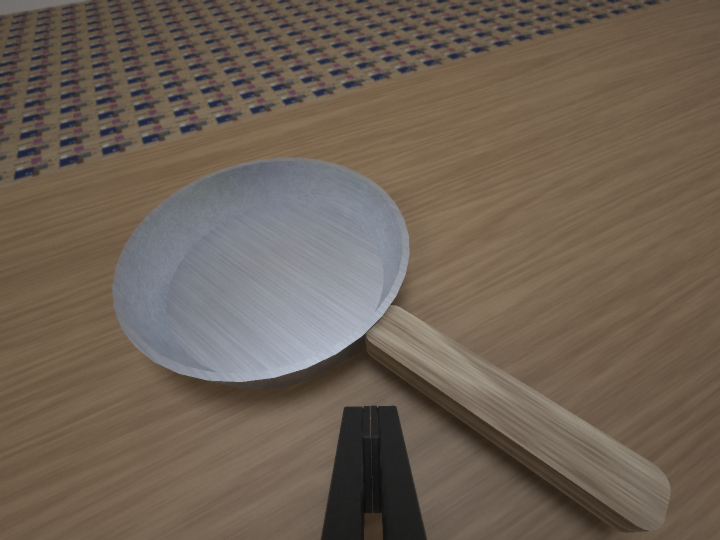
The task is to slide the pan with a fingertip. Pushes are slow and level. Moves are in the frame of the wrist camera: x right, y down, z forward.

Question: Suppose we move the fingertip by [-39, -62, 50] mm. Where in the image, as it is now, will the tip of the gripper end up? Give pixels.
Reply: [290, 268]

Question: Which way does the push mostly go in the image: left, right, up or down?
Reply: up

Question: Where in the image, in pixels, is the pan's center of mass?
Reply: [286, 276]

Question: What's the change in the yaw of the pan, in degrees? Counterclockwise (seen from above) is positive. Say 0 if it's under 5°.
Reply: 0

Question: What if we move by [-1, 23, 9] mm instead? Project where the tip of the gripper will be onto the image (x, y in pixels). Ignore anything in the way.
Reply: [366, 483]

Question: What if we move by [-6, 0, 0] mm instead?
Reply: [354, 436]
